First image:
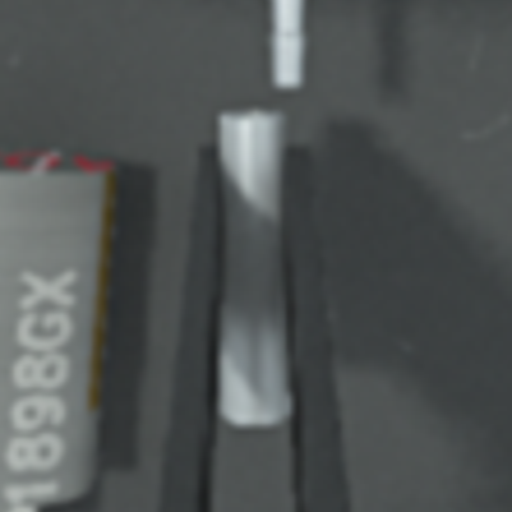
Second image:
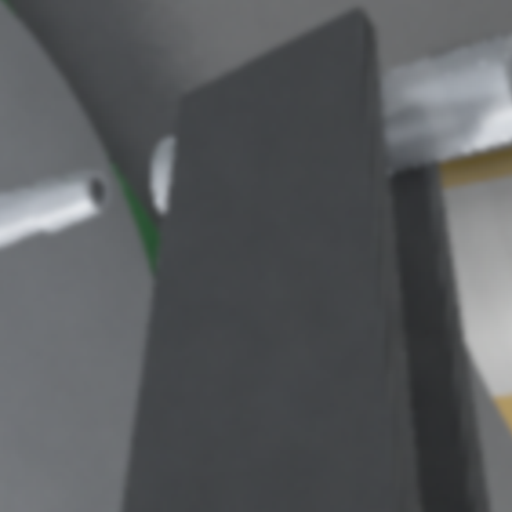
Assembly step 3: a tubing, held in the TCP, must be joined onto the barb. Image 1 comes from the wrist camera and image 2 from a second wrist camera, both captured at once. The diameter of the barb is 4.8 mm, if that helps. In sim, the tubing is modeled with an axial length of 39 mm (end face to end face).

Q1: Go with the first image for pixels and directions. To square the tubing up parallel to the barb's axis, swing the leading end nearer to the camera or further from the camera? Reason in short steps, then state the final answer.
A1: Leading end at (252, 115)
30 mm back along its center line: (254, 342)
If it were straight, that would be at (252, 340)
The difference has a component of 2.4 px nearer to the camera
At about 2.63 px/mm, that's 2.4 / 2.63 = 0.9 mm
Its back end leans asin(0.9 / 30) = 2° that way, so its leading end points further from the camera
=> nearer
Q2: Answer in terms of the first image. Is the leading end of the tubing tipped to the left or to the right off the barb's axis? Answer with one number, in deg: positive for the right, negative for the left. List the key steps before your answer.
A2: Leading end at (252, 115)
30 mm back along its center line: (254, 342)
If it were straight, that would be at (252, 340)
The difference has a component of 2.6 px to the right
At about 7.49 px/mm, that's 2.6 / 7.49 = 0.3 mm
Its back end leans asin(0.3 / 30) = 1° that way, so its leading end points to the left
=> -1
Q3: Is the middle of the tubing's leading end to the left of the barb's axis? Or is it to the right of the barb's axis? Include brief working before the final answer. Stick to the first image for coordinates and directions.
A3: Leading end at (252, 115), barb at (288, 84)
Gap along the axis ≈ 4.6 mm
Pushed straight on, it lands at (252, 80)
Its miss has a component of 36.1 px to the left
Scale that way ≈ 7.52 px/mm
Offset = 36.1 / 7.52 = 4.8 mm
=> left
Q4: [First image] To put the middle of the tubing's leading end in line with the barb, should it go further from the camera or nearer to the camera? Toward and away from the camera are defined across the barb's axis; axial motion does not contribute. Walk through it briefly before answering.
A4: The first image: leading end at (252, 115), barb at (288, 84)
The second image: leading end at (176, 183), barb at (98, 189)
Let g be the gap along the axis, d the offset away from the first image's camera, and s the offset to the right in the first image
s ≈ -4.8 mm
In the first image it looks 4.1 mm out along the axis: 0.99 g - 0.1 d = 4.1
In the second image it looks 7.6 mm out along the axis: 0.8 g + 0.5 d - 0.33 s = 7.6
Solving: g = 4.6 mm, d = 4.7 mm
=> nearer
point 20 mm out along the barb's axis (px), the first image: (288, 238)
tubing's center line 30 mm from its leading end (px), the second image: (437, 107)
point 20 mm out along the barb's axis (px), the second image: (269, 137)
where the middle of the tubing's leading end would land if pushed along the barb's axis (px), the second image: (139, 194)
